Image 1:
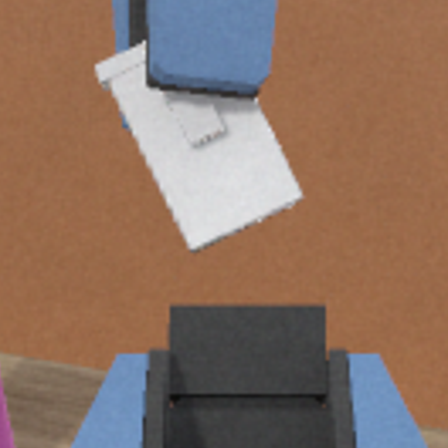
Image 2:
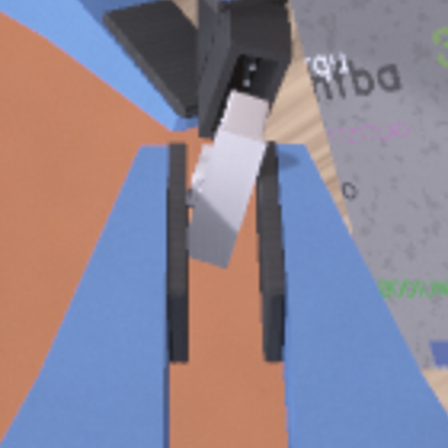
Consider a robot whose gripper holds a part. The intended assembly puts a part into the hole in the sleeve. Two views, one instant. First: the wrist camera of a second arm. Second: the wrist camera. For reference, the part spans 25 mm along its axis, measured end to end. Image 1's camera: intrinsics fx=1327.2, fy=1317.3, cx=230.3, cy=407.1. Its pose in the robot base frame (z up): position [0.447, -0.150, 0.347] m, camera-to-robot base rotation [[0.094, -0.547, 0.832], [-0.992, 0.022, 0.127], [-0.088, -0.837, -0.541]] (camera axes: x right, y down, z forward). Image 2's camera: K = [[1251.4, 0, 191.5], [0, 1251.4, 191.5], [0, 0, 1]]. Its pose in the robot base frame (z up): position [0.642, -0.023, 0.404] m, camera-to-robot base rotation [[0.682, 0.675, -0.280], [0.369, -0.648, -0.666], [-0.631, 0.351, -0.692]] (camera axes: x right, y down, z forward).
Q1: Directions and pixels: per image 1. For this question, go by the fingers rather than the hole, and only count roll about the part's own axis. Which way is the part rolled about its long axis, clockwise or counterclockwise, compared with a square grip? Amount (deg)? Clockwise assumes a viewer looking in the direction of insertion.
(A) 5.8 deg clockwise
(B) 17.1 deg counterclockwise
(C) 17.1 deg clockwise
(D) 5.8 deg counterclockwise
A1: C
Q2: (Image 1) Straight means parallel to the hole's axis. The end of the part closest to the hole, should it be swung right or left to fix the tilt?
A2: It should be swung left.
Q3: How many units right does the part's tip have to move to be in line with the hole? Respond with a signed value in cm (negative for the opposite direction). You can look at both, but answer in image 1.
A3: -0.01
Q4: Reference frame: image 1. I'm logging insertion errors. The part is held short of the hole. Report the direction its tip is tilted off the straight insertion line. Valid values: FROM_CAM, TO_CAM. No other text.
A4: FROM_CAM
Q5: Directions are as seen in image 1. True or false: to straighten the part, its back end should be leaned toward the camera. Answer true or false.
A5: false
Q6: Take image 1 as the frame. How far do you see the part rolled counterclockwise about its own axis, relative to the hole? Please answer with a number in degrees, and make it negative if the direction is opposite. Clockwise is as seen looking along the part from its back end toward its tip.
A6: -0.4
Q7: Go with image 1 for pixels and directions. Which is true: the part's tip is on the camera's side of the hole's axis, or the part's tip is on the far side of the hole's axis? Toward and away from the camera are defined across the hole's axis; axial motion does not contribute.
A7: Camera's side
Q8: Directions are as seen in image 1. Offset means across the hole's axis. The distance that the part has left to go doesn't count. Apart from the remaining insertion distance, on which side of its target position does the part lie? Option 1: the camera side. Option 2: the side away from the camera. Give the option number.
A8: 1
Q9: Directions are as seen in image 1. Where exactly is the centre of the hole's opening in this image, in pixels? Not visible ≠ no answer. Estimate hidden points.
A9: x=247, y=313
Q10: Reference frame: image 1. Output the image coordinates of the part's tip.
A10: x=247, y=226
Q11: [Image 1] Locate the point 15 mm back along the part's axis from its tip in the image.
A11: x=193, y=115
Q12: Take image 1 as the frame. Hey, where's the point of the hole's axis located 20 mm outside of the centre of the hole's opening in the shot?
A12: x=246, y=157
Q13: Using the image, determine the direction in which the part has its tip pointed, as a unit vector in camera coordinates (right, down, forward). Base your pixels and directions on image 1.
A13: [0.44, 0.90, 0.06]
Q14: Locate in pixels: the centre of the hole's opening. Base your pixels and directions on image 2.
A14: x=244, y=97
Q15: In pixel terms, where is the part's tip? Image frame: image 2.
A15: x=235, y=146
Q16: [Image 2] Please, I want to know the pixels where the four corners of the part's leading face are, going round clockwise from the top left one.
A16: x=231, y=90, x=270, y=101, x=238, y=201, x=201, y=190
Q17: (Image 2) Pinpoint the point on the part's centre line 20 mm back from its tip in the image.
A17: x=225, y=188
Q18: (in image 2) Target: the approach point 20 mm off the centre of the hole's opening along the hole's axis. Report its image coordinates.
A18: x=249, y=197
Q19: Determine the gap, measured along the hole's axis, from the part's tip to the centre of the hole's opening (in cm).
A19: 1.05 cm
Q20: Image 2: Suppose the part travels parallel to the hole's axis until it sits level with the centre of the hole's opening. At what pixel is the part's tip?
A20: x=233, y=96
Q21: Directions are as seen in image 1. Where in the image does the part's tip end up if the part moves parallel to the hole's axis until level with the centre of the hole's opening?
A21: x=247, y=310
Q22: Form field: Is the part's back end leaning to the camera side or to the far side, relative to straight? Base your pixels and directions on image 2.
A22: The back end leans 28.9° to the camera side.
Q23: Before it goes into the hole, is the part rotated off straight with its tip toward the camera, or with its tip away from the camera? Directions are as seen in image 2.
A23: It's rotated with its tip away from the camera.
